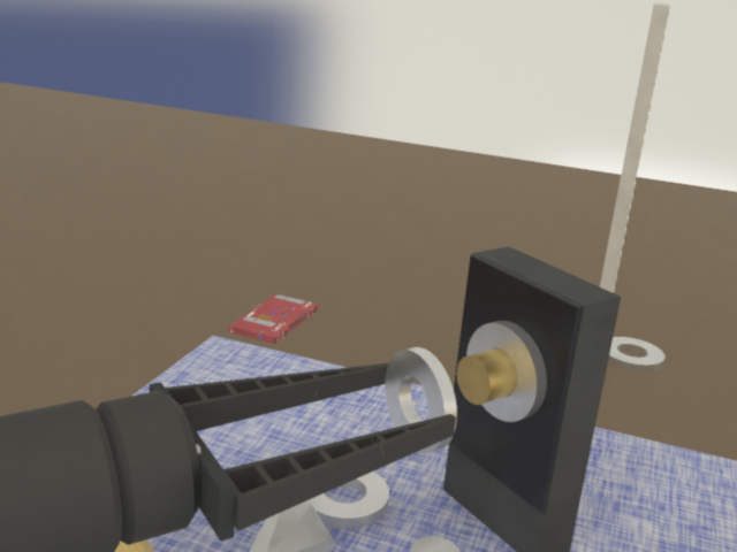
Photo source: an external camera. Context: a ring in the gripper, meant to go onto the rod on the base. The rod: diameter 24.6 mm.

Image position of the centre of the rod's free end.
(473, 380)

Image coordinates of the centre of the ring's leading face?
(425, 398)

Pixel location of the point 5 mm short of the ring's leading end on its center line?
(417, 400)

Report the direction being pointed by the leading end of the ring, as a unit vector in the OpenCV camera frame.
[0.85, -0.13, 0.51]

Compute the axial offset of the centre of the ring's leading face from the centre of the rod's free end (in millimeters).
23 mm

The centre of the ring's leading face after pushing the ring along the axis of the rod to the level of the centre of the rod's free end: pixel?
(461, 387)

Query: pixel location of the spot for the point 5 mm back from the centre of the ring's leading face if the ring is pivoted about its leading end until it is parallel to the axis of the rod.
(417, 400)

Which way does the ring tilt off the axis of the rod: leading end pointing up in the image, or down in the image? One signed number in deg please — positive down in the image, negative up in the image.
2

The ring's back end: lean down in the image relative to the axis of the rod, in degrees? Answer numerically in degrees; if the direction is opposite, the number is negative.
-2

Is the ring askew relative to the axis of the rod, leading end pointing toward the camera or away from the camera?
toward

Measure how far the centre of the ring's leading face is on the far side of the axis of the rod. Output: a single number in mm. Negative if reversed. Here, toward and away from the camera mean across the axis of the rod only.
11

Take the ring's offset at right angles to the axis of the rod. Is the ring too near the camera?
No

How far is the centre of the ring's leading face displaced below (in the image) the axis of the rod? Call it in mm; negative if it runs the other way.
2

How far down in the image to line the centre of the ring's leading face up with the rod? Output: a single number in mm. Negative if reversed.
-2
